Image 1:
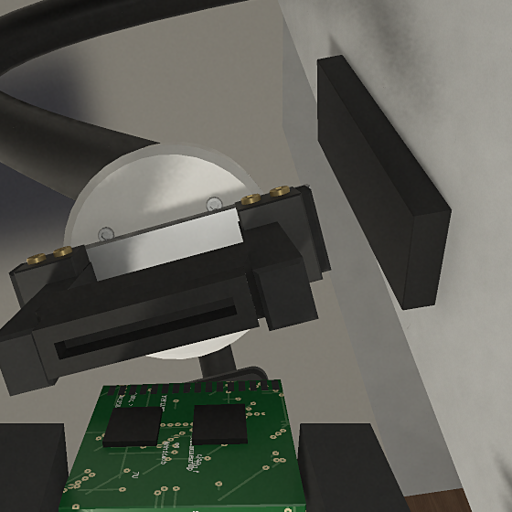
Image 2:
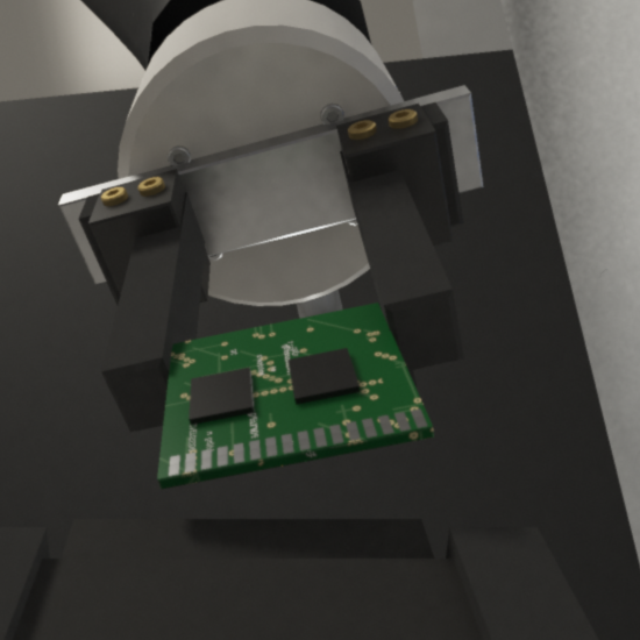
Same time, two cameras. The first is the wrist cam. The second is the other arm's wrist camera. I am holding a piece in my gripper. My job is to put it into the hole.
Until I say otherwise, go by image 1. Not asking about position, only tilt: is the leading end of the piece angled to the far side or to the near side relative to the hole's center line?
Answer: Near side
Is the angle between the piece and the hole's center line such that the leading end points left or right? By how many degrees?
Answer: 0.3 degrees right
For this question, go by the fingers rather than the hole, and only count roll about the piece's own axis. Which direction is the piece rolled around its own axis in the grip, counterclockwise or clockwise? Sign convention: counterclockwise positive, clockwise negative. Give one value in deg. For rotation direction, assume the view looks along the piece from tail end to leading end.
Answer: 4.1
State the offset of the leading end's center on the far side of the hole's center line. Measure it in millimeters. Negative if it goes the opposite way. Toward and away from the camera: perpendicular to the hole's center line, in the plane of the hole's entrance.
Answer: 8.8
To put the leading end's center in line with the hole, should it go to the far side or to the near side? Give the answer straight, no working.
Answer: Near side
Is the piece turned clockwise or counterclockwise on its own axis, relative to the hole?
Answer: Clockwise
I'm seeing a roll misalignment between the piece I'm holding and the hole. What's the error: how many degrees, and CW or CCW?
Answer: 11.8° CW
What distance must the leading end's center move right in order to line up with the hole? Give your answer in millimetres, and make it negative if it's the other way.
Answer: -10.5
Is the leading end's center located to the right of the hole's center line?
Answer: Yes
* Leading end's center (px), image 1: [190, 385]
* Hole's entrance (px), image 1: [144, 329]
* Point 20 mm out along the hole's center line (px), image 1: [130, 372]
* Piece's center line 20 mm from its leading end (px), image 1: [185, 449]
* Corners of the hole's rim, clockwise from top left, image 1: [53, 343], [232, 296], [237, 314], [59, 360]
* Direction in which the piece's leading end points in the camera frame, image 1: [0.08, -0.25, 0.96]
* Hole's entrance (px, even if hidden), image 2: [247, 553]
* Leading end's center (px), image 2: [295, 459]
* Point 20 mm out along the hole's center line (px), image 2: [247, 460]
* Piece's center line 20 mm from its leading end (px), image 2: [282, 372]
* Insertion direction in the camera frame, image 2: [0.00, 0.36, -0.93]
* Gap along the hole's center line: 1.4 mm
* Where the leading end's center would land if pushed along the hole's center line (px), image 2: [295, 466]
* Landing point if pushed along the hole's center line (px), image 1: [191, 382]
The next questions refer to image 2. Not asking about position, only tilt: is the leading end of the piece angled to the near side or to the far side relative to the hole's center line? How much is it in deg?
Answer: 3.8 degrees to the far side
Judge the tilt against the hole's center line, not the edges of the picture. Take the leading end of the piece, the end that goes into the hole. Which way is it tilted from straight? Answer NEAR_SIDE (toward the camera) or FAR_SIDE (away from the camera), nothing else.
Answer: FAR_SIDE
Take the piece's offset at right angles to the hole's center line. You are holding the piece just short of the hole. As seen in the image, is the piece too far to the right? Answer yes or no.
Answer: Yes
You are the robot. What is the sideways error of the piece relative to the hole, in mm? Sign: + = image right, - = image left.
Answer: +6.2 mm
